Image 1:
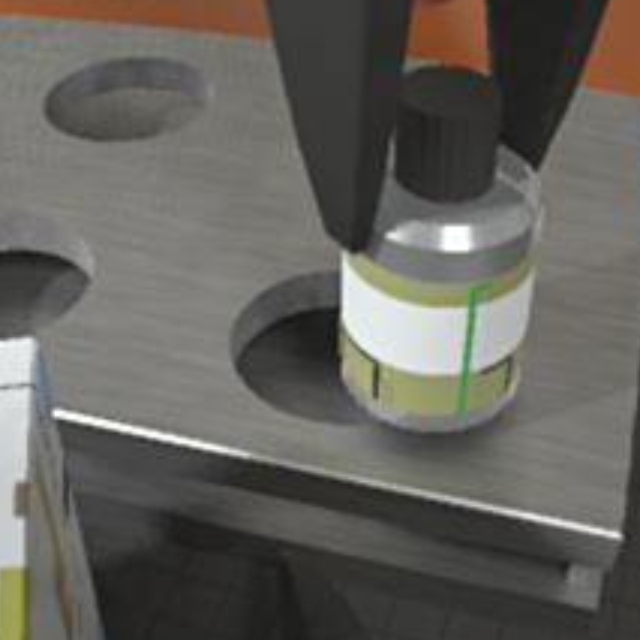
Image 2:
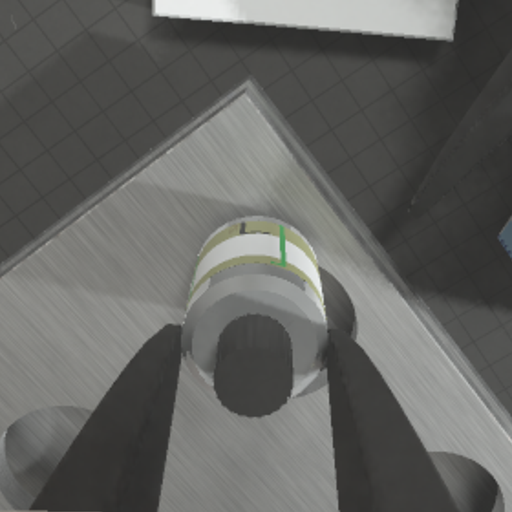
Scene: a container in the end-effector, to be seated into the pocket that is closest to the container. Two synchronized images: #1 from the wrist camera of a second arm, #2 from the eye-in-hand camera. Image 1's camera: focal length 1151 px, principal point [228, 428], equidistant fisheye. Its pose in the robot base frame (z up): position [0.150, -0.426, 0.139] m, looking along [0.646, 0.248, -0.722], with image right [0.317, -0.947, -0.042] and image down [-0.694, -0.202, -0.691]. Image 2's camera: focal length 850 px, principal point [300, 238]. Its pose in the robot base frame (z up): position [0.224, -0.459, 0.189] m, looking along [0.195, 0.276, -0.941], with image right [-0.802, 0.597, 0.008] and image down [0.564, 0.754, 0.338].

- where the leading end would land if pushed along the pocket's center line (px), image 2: [257, 267]
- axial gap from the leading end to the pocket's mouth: 1.6 mm
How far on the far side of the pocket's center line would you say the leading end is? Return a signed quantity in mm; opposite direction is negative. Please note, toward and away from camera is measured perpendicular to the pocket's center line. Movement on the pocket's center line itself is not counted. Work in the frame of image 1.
-7.7
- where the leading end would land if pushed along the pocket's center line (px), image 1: [428, 384]
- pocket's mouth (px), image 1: [344, 342]
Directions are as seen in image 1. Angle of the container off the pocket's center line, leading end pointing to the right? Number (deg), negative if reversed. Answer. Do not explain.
1
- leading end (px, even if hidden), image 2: [257, 270]
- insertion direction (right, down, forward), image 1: [0.04, 0.69, 0.72]
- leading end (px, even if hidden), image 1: [429, 376]
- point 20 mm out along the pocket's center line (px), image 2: [275, 375]
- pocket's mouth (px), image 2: [277, 329]
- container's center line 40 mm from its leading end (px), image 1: [446, 138]
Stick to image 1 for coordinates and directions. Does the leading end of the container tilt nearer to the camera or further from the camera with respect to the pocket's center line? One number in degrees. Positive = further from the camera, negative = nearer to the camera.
1
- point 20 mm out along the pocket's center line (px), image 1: [347, 233]
